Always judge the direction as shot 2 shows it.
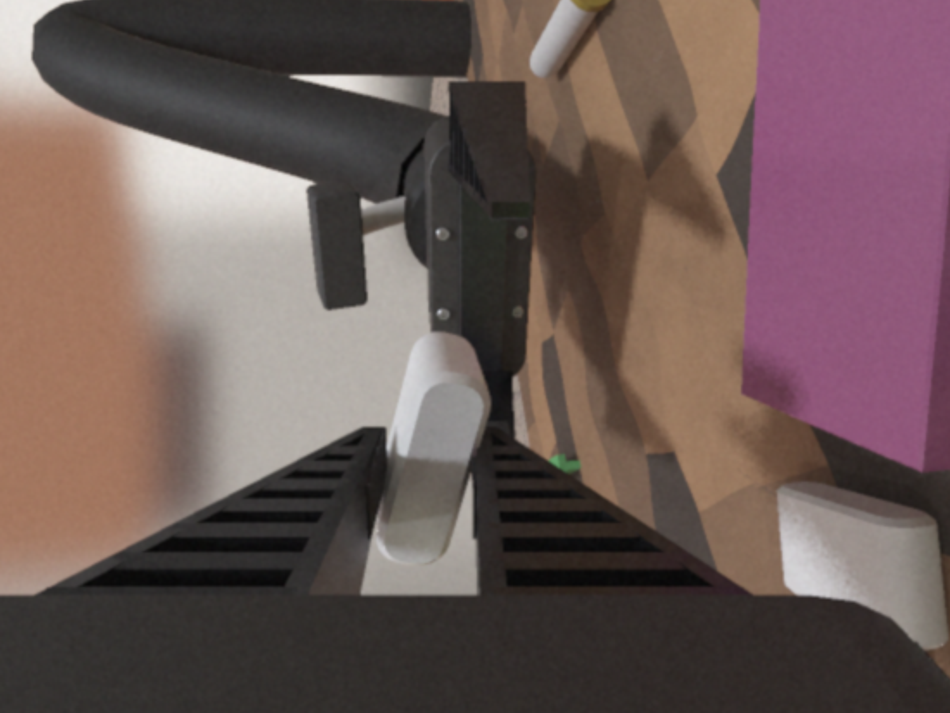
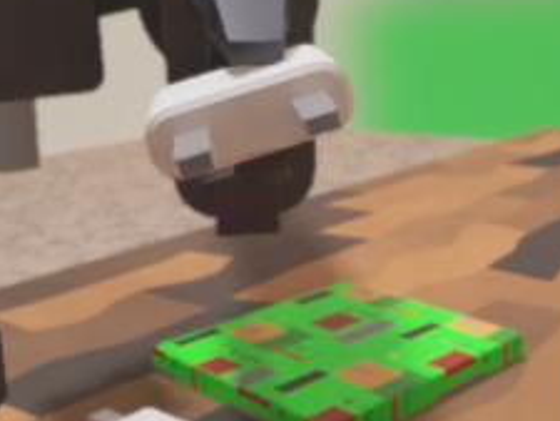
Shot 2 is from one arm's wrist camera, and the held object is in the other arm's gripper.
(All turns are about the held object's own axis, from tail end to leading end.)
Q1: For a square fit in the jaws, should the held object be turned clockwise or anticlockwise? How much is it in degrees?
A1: 15° clockwise

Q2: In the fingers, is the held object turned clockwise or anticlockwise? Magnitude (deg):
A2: 15° anticlockwise

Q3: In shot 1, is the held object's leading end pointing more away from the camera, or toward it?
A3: Away
